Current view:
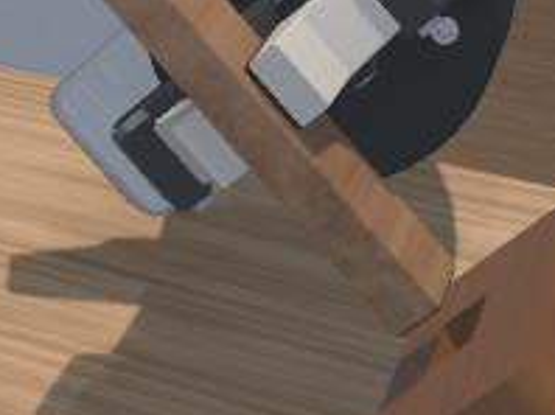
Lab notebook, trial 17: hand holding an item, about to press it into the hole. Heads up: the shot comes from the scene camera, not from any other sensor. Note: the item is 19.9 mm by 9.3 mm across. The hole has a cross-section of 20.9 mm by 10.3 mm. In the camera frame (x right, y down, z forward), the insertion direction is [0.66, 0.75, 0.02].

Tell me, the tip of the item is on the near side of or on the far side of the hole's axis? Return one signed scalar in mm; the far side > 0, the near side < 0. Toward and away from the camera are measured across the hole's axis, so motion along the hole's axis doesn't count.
-0.2

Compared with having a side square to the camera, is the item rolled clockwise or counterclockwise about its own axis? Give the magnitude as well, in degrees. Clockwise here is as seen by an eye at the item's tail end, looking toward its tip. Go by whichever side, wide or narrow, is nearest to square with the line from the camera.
21° clockwise

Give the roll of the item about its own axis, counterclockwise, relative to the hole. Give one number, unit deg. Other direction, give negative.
0

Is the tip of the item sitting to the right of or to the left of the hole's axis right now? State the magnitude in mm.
0.2 mm right
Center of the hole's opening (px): (455, 333)
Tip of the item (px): (430, 302)
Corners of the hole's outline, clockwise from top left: (441, 326), (487, 293), (470, 341), (422, 375)
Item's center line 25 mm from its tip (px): (331, 189)
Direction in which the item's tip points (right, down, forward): [0.66, 0.75, 0.02]
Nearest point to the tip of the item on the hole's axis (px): (429, 303)
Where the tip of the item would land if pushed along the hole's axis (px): (456, 332)
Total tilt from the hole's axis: 0°
